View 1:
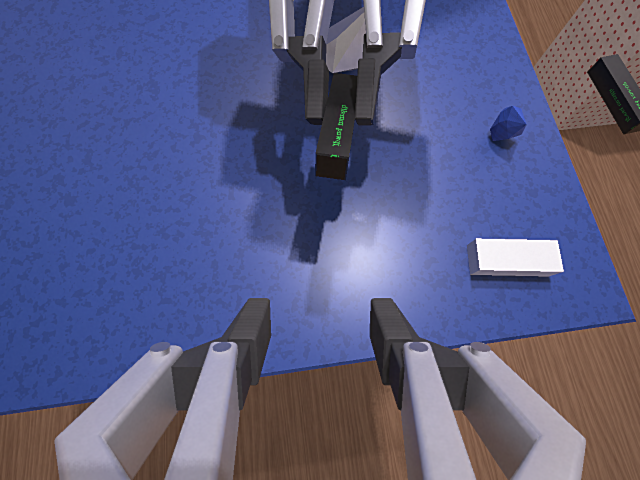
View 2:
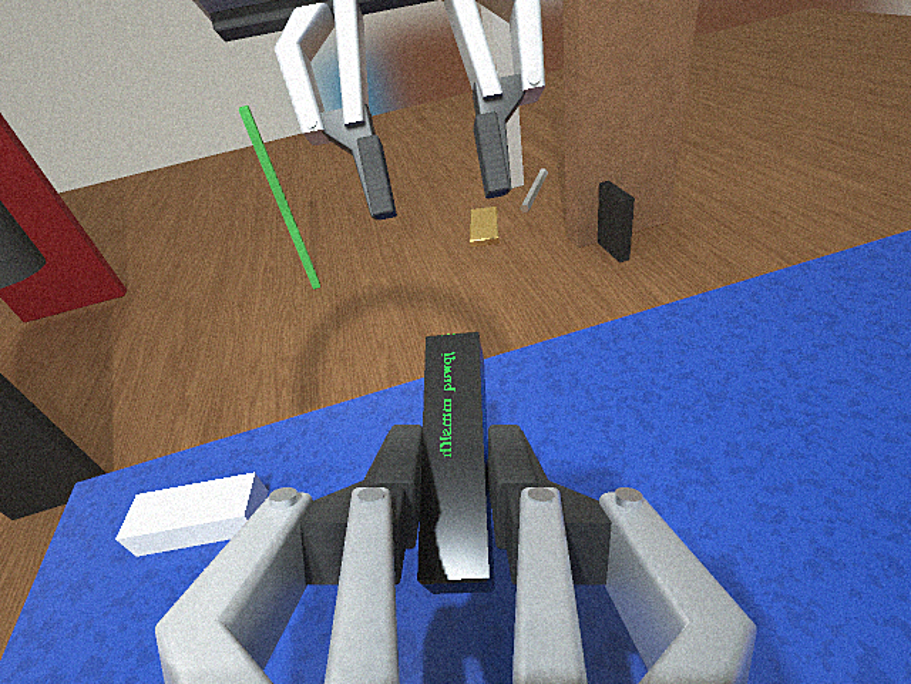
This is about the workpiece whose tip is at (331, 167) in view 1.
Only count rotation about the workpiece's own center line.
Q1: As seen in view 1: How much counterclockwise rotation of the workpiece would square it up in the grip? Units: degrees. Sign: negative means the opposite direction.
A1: 8

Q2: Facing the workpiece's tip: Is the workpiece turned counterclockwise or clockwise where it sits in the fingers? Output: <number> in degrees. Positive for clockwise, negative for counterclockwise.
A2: 8
